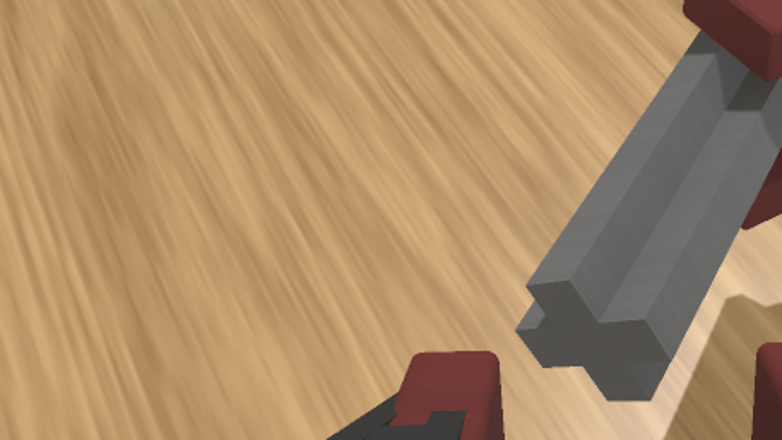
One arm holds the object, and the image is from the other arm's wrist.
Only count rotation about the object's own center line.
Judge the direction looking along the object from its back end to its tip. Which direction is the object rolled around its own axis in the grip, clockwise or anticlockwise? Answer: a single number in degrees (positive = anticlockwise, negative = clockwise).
-31

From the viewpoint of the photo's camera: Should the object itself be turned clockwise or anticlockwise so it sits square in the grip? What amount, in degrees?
clockwise, 31°

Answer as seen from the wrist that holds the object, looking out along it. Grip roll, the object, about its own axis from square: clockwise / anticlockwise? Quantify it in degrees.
clockwise, 31°
